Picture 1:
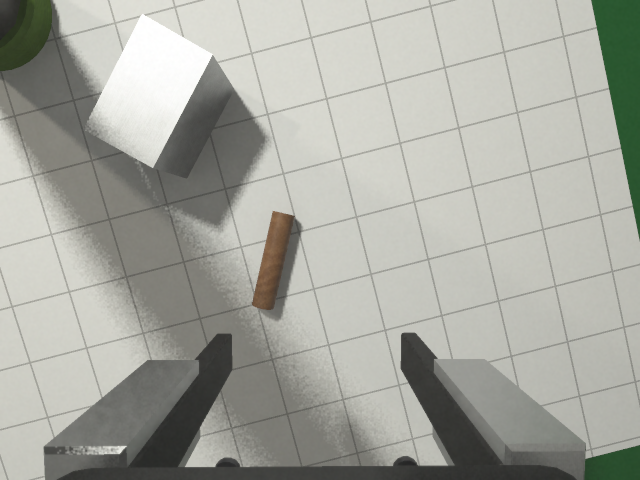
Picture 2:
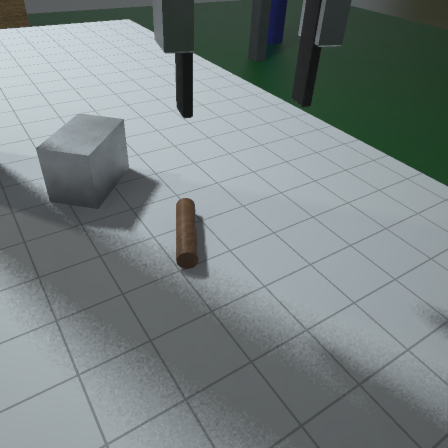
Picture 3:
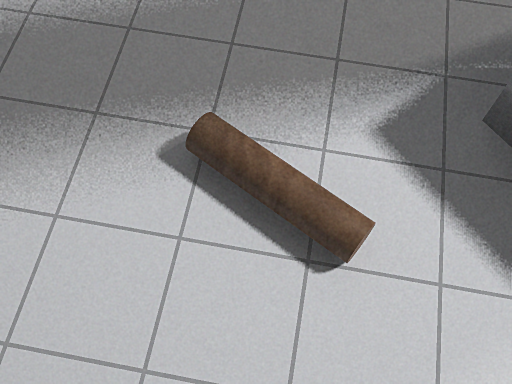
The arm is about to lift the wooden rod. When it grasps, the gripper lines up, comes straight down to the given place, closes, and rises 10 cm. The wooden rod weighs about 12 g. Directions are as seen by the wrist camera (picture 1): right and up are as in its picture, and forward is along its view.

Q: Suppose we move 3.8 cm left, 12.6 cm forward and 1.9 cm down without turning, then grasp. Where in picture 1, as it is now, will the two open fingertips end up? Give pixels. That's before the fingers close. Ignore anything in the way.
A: [226, 324] and [319, 324]

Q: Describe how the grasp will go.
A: The fingers miss it, and close on air.

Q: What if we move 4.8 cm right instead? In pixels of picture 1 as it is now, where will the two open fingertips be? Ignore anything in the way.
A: [338, 351] and [504, 350]

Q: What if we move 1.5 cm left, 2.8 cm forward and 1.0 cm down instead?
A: [217, 353] and [359, 352]

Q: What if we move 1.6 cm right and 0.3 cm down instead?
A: [268, 357] and [435, 357]

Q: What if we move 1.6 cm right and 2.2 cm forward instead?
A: [274, 337] and [421, 337]

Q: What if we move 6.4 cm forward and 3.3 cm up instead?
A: [258, 267] and [377, 267]

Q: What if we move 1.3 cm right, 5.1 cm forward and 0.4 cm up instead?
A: [276, 318] and [402, 317]

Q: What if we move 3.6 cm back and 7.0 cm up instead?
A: [207, 187] and [423, 187]
